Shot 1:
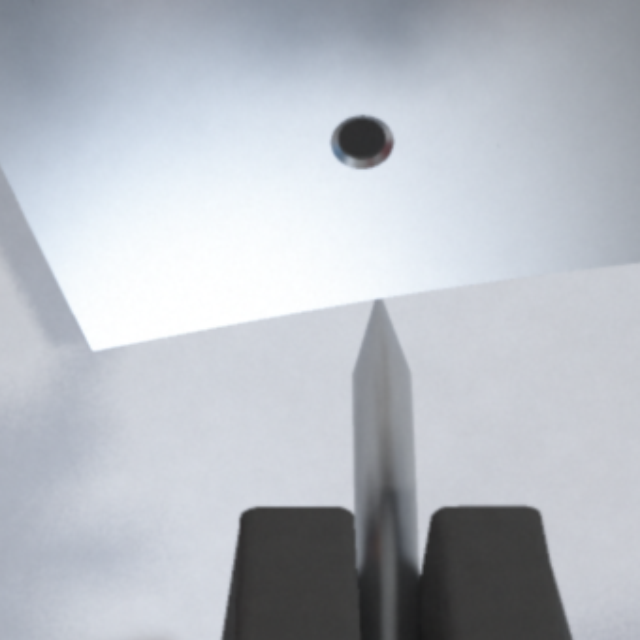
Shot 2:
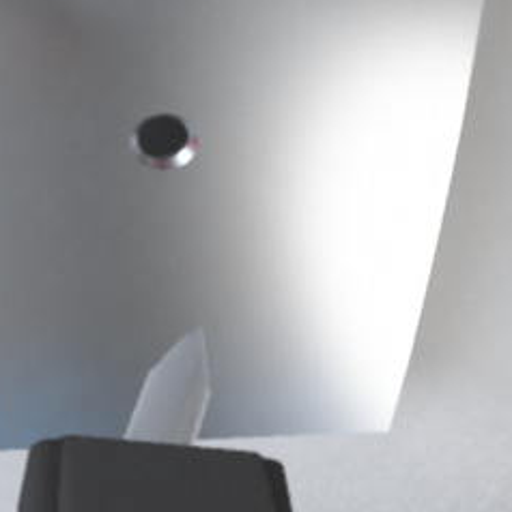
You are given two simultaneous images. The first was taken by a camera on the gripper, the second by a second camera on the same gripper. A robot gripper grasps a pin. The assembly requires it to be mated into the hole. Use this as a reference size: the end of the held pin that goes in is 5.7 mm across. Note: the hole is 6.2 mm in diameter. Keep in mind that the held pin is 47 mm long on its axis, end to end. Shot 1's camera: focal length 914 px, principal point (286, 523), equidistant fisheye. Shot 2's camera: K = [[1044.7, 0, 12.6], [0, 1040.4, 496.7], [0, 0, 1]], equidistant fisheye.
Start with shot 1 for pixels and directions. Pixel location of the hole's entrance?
(362, 142)
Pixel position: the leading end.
(378, 300)
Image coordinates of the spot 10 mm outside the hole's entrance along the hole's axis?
(367, 182)
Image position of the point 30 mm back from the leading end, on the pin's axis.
(387, 596)
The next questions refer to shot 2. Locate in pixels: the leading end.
(197, 328)
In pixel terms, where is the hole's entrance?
(163, 142)
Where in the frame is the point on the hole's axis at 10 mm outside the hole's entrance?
(173, 190)
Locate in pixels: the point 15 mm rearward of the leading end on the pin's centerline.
(161, 436)
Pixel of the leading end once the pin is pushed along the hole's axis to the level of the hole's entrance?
(163, 141)
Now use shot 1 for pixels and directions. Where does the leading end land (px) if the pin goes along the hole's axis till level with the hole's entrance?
(361, 143)
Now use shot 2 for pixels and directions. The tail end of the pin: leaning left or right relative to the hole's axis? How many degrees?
Left, 17 degrees
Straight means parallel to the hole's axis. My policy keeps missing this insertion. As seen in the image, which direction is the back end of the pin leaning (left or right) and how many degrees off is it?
Left, 17 degrees
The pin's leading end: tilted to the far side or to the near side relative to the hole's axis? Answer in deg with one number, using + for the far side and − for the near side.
8
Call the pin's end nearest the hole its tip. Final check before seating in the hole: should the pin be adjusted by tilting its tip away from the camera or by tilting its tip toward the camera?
It should be adjusted by tilting its tip 8° toward the camera.
